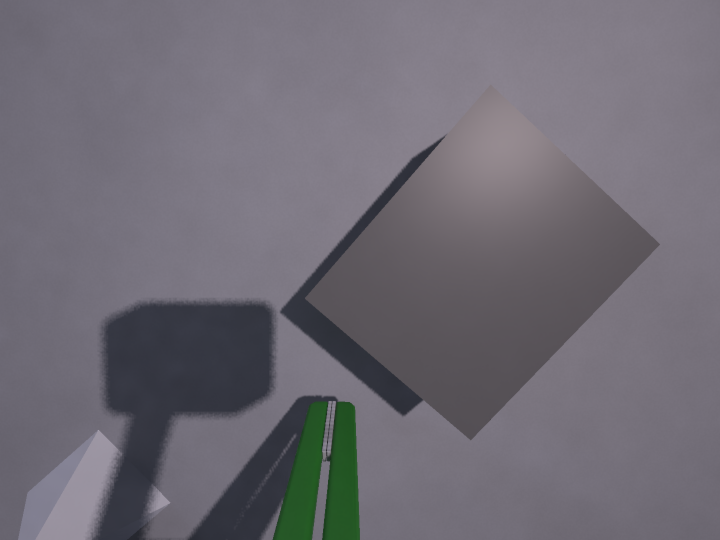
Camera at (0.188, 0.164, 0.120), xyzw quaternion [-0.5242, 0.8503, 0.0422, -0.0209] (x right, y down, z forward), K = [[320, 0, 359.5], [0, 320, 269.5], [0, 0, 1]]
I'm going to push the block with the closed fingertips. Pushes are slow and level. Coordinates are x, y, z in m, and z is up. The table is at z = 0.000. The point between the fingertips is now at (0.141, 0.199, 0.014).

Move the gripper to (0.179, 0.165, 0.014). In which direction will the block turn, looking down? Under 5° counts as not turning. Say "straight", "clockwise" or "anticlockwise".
clockwise
